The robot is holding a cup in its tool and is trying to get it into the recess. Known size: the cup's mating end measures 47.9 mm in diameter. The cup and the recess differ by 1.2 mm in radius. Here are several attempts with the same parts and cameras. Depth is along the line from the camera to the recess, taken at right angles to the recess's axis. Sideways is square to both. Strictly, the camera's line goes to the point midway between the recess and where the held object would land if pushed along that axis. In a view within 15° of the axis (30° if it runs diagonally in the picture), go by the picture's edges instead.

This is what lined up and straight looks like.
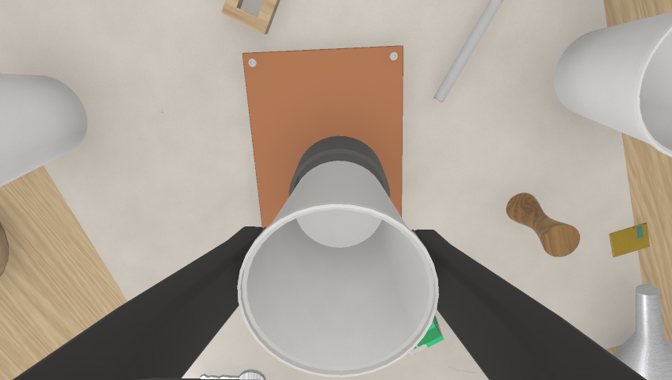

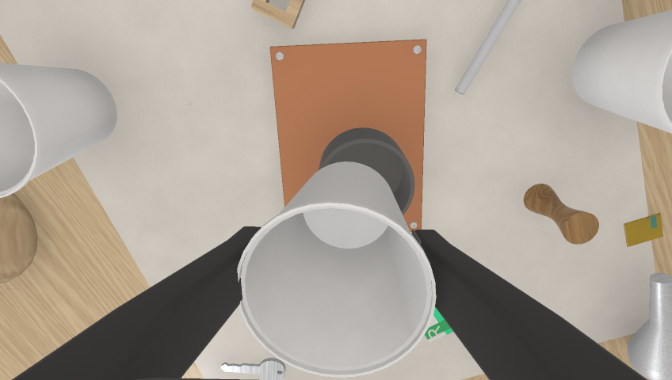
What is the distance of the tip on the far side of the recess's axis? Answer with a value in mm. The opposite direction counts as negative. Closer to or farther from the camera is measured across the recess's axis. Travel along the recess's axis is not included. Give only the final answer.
2.7
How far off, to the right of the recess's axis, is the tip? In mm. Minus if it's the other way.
-10.6
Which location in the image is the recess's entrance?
[365, 187]
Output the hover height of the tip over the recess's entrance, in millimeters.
19.8

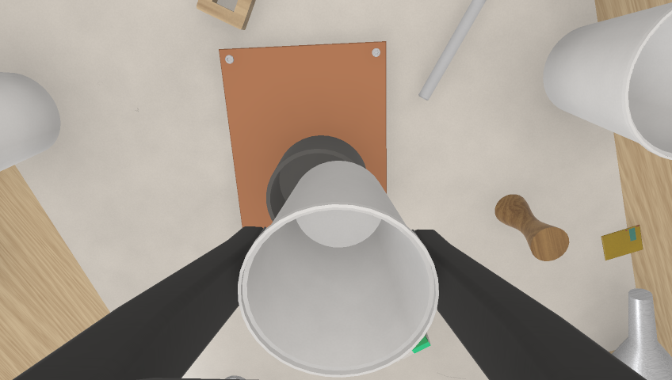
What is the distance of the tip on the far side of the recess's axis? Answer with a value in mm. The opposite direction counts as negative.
1.0
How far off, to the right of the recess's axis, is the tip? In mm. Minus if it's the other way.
10.3
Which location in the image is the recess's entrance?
[318, 200]
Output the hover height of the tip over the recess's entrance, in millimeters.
3.0

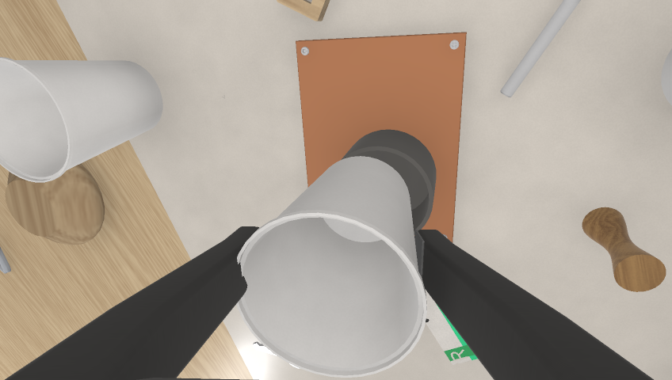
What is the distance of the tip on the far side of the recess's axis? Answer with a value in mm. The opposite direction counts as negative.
3.0
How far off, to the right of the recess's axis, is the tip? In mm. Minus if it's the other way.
-6.8
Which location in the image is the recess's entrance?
[378, 197]
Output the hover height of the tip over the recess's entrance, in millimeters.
6.2
